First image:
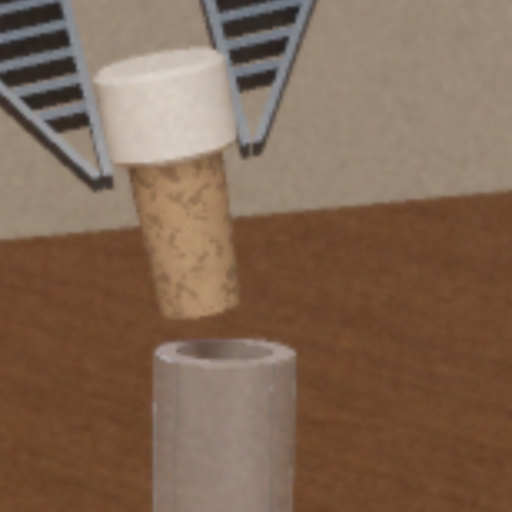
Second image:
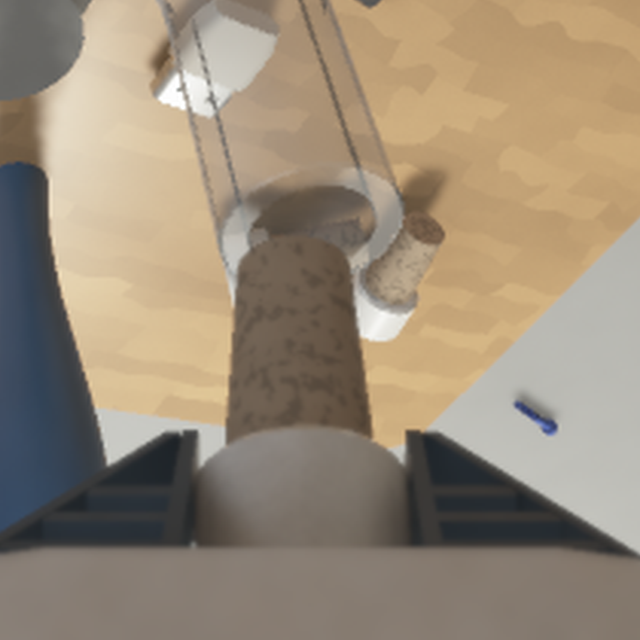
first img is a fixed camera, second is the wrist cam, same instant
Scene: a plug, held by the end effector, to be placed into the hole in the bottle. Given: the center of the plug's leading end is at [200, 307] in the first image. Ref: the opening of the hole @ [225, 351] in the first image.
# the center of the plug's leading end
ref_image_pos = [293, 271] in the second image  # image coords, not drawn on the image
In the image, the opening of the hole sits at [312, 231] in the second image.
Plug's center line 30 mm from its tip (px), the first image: [168, 120]
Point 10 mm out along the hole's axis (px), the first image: [226, 288]
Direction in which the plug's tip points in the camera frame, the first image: [0.19, 0.96, 0.19]
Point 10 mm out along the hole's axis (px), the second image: [333, 299]
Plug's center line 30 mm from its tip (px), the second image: [302, 523]
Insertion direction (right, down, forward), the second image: [-0.22, -0.71, 0.67]
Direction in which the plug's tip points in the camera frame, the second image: [-0.03, -0.74, 0.67]
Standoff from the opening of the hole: 6.7 mm
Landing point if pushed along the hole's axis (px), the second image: [281, 226]
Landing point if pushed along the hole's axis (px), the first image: [200, 349]
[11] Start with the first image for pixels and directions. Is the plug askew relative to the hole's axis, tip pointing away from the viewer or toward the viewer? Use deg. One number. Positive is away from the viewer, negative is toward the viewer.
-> 3
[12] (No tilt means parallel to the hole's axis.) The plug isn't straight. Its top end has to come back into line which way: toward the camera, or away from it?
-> away
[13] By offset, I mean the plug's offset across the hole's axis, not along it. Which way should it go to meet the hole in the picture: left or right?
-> Right
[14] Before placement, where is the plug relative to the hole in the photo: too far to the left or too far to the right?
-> It's too far to the left.
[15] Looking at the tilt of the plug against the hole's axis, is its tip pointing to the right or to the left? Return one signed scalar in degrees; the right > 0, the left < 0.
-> 10
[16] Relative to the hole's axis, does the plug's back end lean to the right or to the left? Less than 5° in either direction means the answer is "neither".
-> Left
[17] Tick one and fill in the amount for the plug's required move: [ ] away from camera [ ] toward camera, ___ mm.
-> Toward camera, 1.3 mm
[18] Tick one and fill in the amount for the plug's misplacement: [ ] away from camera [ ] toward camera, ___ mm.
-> Away from camera, 1.3 mm
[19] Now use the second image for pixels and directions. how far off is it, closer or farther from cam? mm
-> closer, 2.4 mm
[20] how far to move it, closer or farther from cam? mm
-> farther, 2.4 mm
